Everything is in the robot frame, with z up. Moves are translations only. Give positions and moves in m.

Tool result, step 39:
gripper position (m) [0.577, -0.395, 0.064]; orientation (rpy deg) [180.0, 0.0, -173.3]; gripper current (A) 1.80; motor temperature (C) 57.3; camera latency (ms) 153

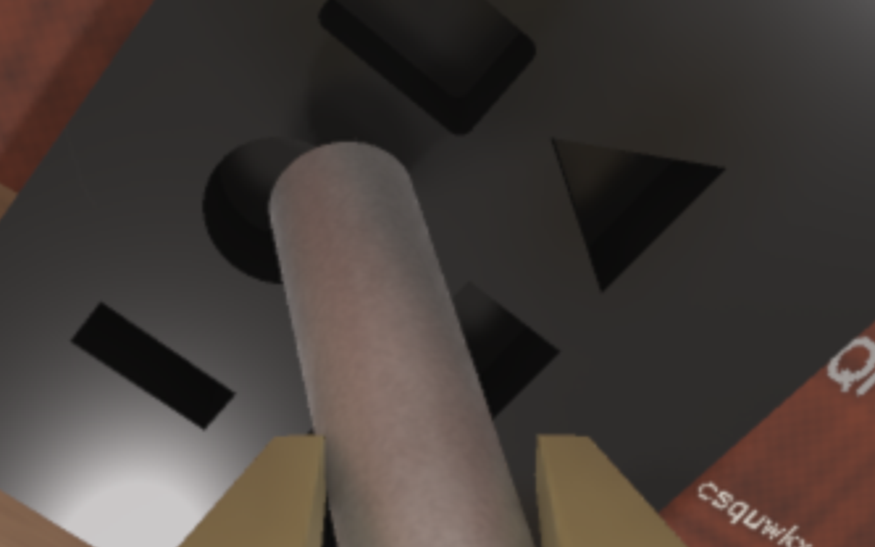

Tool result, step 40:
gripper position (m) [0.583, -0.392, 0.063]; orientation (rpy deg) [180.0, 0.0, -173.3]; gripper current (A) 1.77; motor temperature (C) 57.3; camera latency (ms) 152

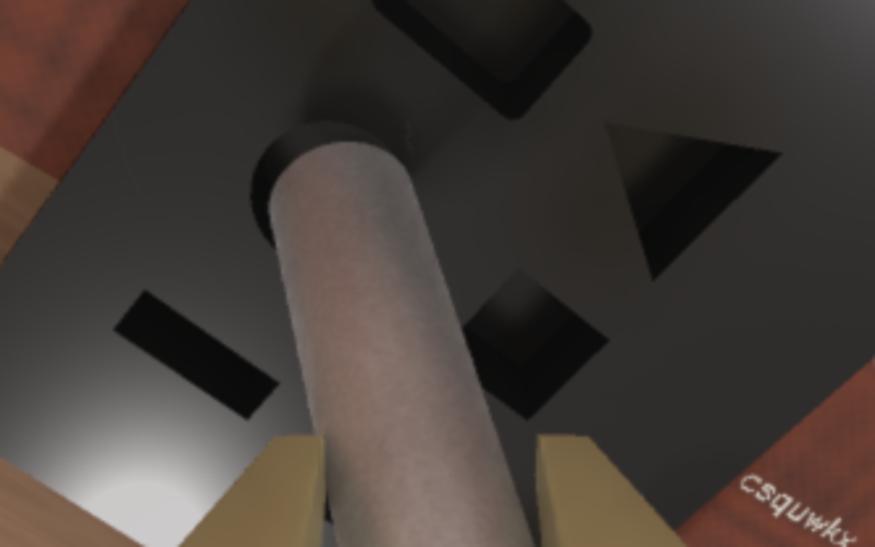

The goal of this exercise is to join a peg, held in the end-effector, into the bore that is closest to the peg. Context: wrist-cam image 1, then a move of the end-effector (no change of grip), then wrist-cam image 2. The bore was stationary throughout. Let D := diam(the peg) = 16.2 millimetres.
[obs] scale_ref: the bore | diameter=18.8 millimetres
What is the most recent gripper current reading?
1.77 A

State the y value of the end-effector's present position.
-0.392 m
